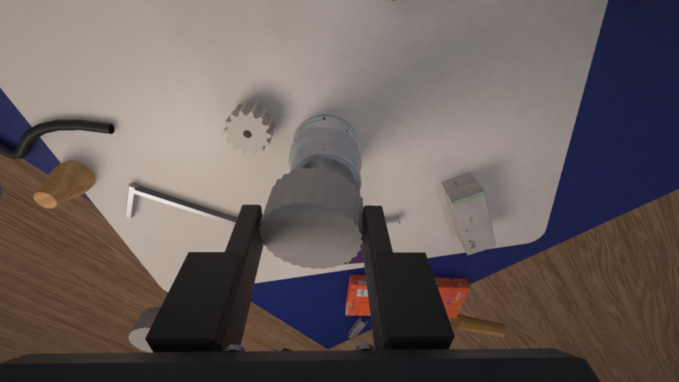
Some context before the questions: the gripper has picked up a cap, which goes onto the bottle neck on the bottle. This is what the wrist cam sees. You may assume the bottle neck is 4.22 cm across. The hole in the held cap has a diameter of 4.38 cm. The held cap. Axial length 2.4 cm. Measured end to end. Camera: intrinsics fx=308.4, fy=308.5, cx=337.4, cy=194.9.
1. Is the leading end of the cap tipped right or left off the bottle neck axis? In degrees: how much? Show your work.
Leading end at x=316, y=203
20 mm back along its center line: x=311, y=233
If it were straight, that would be at x=315, y=229
The difference has a component of 3.9 px left
At about 2.12 px/mm, that's 3.9 / 2.12 = 1.8 mm
Its tail end leans asin(1.8 / 20) = 5° that way, so its leading end points right
Final answer: Right, 5°
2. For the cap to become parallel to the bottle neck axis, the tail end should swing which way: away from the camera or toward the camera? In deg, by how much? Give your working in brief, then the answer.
If it were straight, the cap would be seen about 37° from end-on
It's seen about 46° from end-on
Its tail end leans 46 - 37 = 9° away from the camera, so its leading end points toward the camera
Final answer: Toward, 9°
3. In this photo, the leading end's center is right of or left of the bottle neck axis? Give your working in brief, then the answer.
Leading end at x=316, y=203, bottle neck at x=324, y=185
Gap along the axis ≈ 19.3 mm
Pushed straight on, it lands at x=317, y=183
Its miss has a component of 7.1 px left
Scale that way ≈ 1.74 px/mm
Offset = 7.1 / 1.74 = 4.1 mm
Final answer: Left
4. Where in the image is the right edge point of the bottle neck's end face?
x=359, y=186
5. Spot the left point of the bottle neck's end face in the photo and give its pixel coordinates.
x=289, y=184
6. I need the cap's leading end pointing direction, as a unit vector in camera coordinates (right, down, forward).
[0.08, -0.68, 0.73]
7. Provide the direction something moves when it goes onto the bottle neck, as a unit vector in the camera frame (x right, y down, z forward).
[-0.03, -0.57, 0.82]
